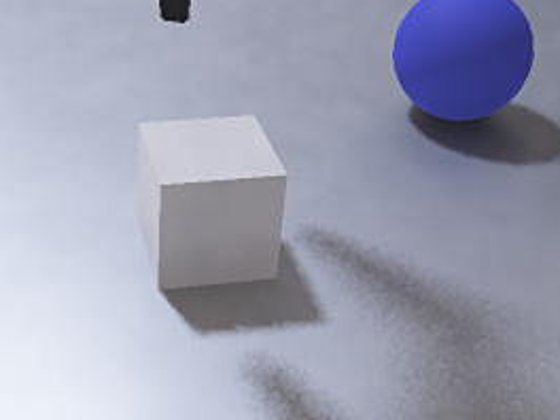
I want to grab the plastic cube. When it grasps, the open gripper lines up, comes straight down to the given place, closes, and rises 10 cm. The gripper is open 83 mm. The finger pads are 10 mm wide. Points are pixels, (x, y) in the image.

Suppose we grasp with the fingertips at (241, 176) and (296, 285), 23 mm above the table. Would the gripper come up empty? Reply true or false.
true
